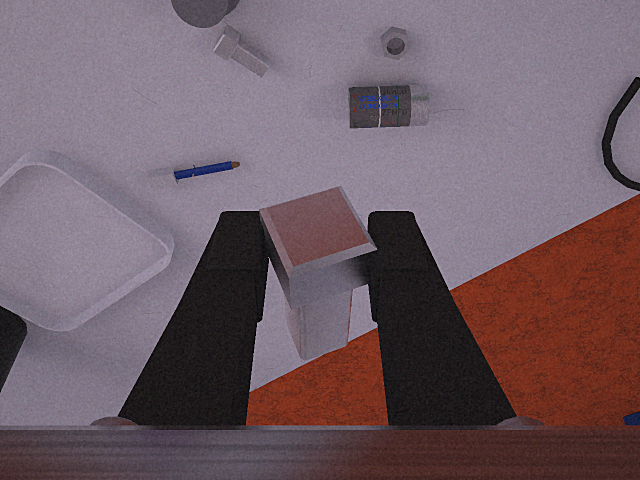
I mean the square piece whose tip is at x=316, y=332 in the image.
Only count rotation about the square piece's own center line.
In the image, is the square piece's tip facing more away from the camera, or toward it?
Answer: Away
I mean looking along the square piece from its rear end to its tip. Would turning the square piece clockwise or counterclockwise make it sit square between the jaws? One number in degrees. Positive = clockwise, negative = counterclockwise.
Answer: 21
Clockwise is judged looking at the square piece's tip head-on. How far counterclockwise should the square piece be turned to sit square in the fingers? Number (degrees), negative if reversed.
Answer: 21
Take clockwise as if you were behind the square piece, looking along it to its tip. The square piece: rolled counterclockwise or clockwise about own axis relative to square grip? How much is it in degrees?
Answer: 21° counterclockwise
